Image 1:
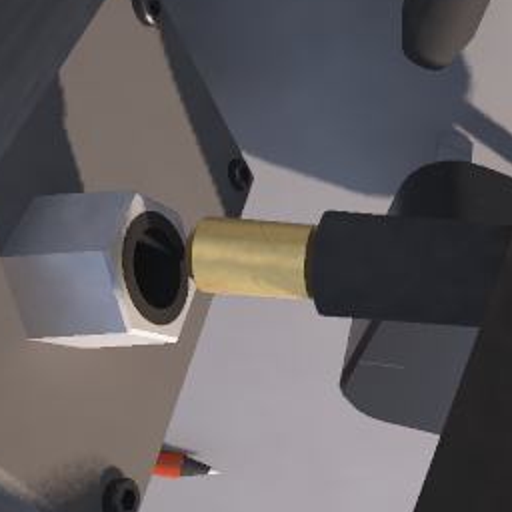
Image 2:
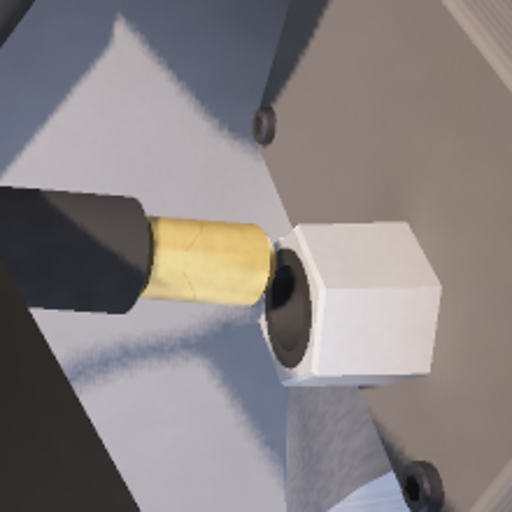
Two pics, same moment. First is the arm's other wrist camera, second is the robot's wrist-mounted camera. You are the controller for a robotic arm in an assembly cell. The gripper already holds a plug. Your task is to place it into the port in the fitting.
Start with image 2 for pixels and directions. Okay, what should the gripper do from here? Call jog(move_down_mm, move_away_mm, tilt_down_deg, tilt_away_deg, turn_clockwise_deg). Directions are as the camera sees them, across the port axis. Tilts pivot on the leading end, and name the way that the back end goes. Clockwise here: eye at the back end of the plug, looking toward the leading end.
jog(4.2, -1.1, 6, 9, 0)
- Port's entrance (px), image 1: (157, 268)
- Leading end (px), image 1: (195, 253)
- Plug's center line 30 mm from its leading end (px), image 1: (471, 274)
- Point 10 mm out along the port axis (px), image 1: (251, 262)
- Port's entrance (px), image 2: (287, 307)
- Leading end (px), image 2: (260, 266)
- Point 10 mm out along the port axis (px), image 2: (184, 310)
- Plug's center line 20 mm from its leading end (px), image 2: (66, 251)
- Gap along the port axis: 2.0 mm
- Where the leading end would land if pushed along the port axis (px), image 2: (281, 265)
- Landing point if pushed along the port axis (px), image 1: (177, 254)
